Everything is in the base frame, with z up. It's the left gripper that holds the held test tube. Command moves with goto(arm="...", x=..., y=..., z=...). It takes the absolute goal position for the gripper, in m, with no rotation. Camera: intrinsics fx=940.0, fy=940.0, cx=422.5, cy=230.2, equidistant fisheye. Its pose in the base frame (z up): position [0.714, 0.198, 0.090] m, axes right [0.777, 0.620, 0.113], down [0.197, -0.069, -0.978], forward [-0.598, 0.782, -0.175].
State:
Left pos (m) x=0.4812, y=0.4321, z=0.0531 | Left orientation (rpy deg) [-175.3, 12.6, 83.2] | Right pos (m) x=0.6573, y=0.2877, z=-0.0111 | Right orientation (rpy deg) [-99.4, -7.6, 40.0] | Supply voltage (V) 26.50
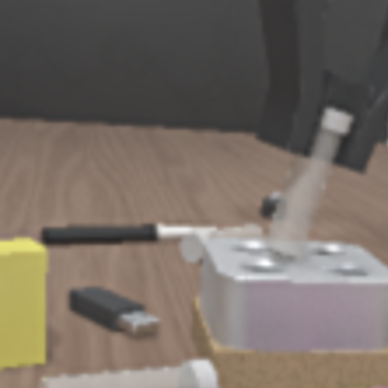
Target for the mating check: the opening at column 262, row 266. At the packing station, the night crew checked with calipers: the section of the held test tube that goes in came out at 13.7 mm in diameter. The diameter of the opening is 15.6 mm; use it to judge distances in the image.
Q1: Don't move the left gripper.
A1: goto(arm="left", x=0.4812, y=0.4321, z=0.0531)

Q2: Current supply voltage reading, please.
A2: 26.50 V
